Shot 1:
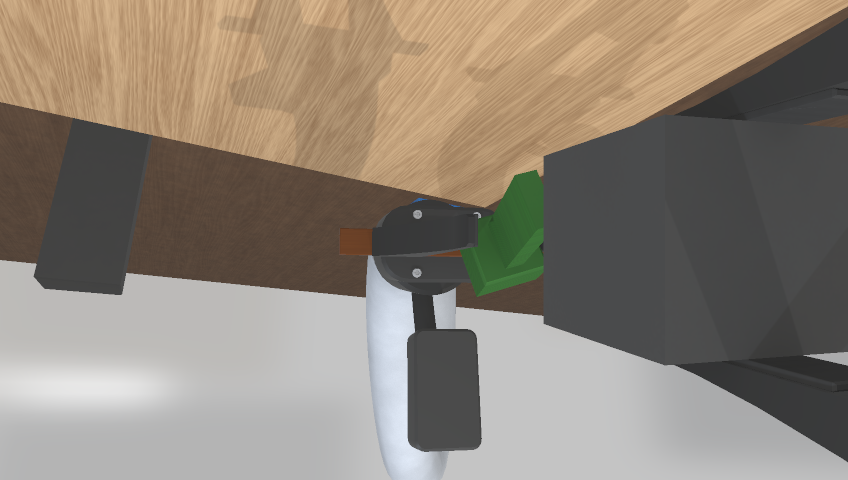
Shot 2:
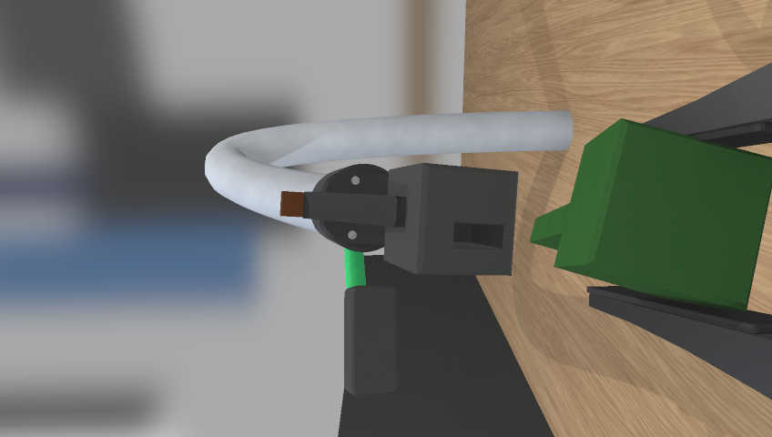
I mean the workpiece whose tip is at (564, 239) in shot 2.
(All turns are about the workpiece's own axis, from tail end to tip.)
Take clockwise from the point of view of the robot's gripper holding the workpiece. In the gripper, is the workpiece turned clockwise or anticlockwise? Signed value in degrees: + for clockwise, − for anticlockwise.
15

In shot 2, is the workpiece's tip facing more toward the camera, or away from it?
away

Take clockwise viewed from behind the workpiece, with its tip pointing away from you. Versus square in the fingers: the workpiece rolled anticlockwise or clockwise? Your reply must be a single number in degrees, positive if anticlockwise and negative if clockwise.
-15
